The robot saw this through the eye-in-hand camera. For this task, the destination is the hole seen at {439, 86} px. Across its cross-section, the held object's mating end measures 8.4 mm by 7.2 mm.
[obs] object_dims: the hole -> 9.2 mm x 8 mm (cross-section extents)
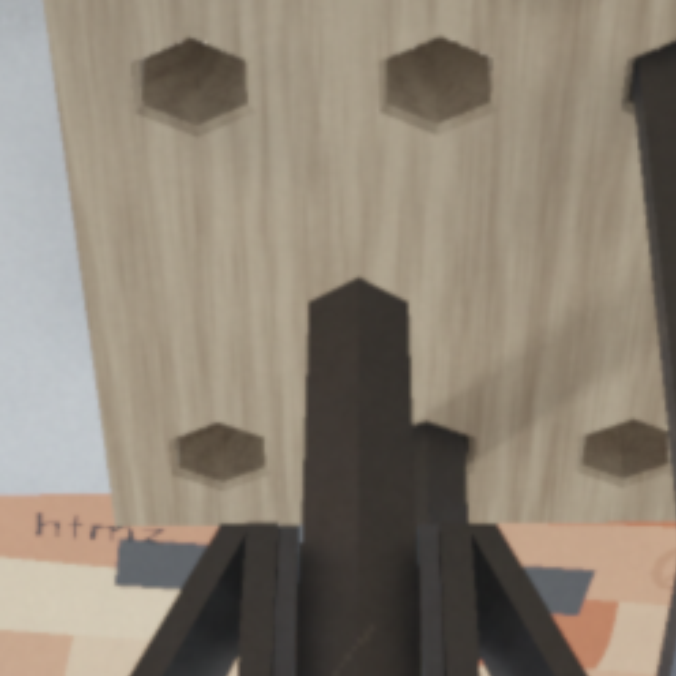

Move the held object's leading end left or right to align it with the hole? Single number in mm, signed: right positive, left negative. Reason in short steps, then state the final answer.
Tip at (358, 323), hole at (439, 86)
Gap along the axis ≈ 18.7 mm
Pushed straight in, it lands at (355, 135)
Its miss has a component of 84.6 px left
Scale that way ≈ 13.18 px/mm
Offset = 84.6 / 13.18 = 6.4 mm
So: 6.4
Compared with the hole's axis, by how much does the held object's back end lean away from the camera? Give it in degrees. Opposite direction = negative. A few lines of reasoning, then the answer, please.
If it were straight, the held object would be seen about 50° from end-on
It's seen about 31° from end-on
Its back end leans 50 - 31 = 19° toward the camera, so its tip points away from the camera
So: -19
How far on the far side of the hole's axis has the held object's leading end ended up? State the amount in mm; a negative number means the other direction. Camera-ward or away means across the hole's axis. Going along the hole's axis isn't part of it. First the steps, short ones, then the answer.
Tip at (358, 323), hole at (439, 86)
Gap along the axis ≈ 18.7 mm
Pushed straight in, it lands at (355, 135)
Its miss has a component of 46.5 px away from the camera
Scale that way ≈ 9.39 px/mm
Offset = 46.5 / 9.39 = 5.0 mm
So: 5.0
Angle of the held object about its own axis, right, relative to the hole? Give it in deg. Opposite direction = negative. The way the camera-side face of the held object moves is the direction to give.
0
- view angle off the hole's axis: 45°
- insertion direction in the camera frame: [-0.01, -0.82, 0.57]
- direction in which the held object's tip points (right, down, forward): [0.00, -0.58, 0.81]
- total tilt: 19°
